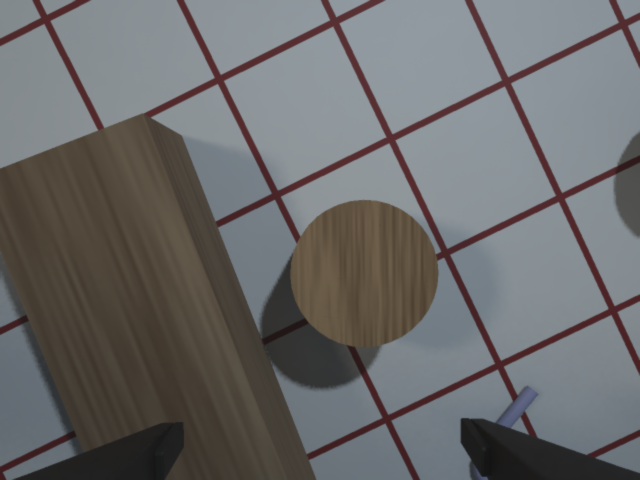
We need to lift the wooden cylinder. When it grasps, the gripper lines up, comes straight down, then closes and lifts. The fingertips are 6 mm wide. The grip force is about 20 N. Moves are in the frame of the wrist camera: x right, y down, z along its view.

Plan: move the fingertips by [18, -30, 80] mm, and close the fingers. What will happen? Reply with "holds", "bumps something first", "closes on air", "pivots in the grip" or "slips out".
holds
